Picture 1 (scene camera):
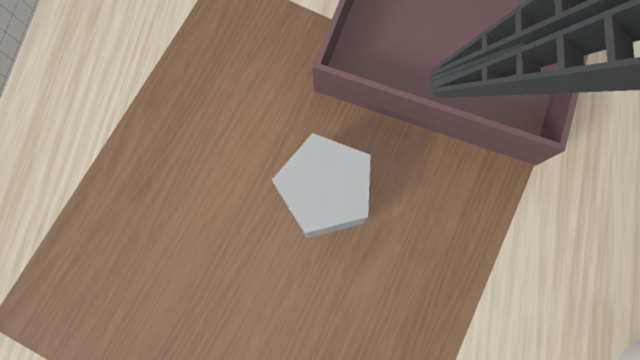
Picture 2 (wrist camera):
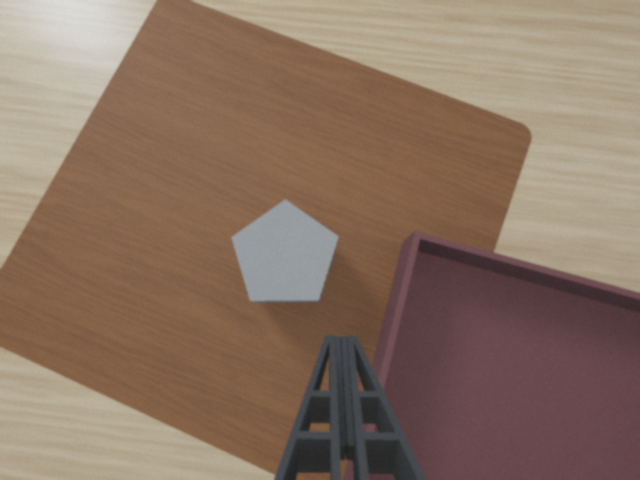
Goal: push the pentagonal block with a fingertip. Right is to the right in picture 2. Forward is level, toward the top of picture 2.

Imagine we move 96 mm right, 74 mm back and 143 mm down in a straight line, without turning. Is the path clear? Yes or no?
No
